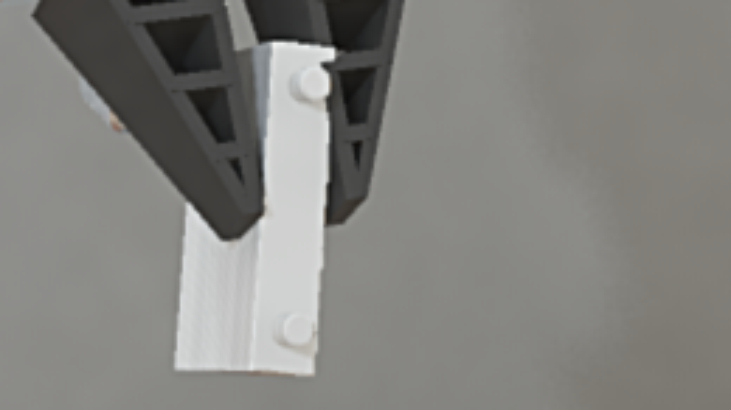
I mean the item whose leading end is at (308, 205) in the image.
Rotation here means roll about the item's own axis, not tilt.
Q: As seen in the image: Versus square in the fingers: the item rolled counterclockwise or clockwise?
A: Clockwise
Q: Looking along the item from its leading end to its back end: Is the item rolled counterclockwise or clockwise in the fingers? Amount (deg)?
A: 13° clockwise
